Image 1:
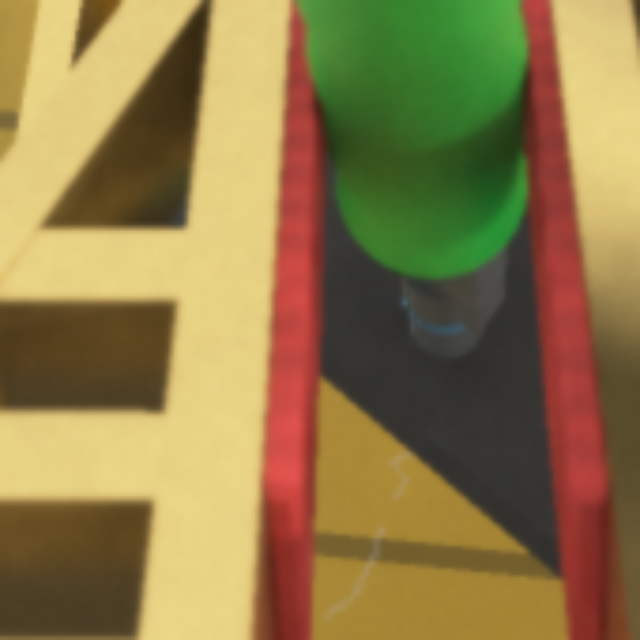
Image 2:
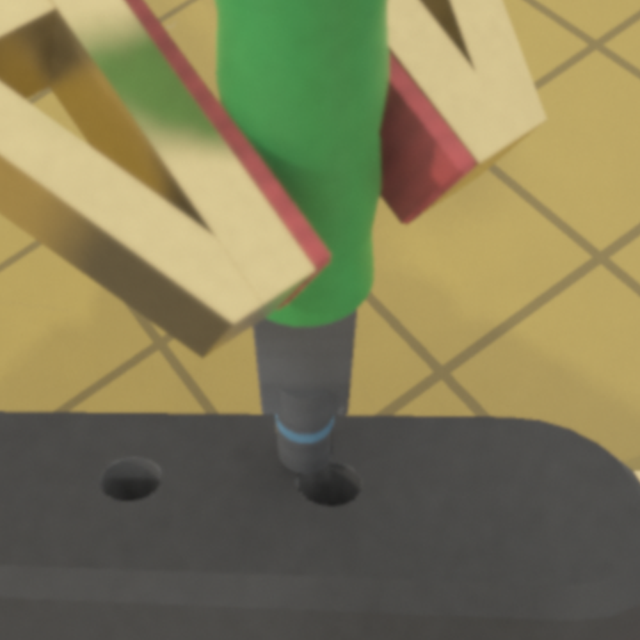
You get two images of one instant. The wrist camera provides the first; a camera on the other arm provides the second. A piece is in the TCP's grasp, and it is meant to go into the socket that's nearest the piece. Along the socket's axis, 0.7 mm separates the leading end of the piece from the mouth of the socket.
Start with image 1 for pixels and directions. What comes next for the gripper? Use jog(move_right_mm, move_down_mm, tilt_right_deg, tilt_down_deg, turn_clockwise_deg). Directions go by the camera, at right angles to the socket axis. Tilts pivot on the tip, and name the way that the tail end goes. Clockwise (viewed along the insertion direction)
jog(0.2, -2.9, -11, 15, 0)
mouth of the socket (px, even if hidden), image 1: (451,253)
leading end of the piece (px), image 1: (446,317)
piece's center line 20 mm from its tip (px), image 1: (430,176)
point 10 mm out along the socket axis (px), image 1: (400,245)
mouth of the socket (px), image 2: (329,482)
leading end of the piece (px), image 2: (304,450)
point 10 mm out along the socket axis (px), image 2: (329,364)
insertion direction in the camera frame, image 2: [0.09, 0.88, 0.47]
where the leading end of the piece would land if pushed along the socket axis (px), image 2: (304,458)
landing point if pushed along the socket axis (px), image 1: (450,317)
